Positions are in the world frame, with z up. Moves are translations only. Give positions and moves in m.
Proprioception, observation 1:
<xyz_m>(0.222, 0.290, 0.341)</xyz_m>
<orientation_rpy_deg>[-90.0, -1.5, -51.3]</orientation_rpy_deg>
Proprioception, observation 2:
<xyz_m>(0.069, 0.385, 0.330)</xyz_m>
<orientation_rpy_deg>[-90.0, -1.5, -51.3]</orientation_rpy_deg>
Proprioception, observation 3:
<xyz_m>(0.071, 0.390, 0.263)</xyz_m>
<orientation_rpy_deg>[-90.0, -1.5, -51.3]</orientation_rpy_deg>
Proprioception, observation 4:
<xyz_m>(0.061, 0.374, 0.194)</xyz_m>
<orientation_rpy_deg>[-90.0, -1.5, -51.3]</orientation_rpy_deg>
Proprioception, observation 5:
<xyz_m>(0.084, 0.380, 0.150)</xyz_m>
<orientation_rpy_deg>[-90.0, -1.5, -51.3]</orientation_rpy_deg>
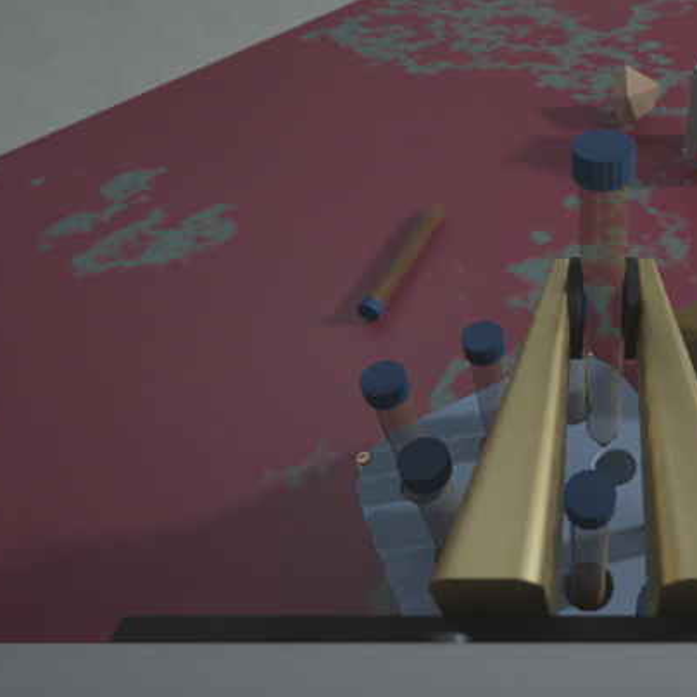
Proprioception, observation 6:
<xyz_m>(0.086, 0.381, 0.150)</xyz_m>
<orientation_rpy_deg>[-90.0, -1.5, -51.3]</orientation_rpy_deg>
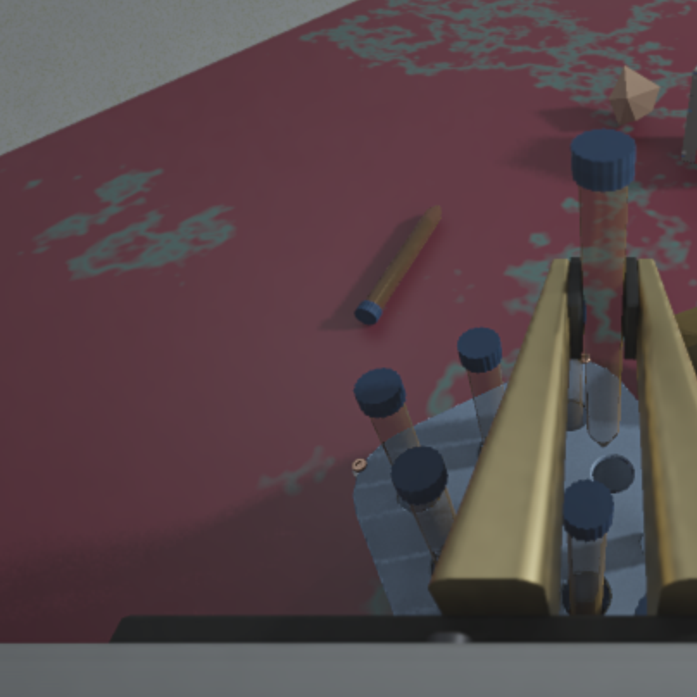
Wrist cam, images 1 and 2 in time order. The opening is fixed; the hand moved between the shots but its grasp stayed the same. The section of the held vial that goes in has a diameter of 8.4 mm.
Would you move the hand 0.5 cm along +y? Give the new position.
(0.086, 0.386, 0.150)

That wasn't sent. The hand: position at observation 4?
(0.061, 0.374, 0.194)

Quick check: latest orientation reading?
[-90.0, -1.5, -51.3]
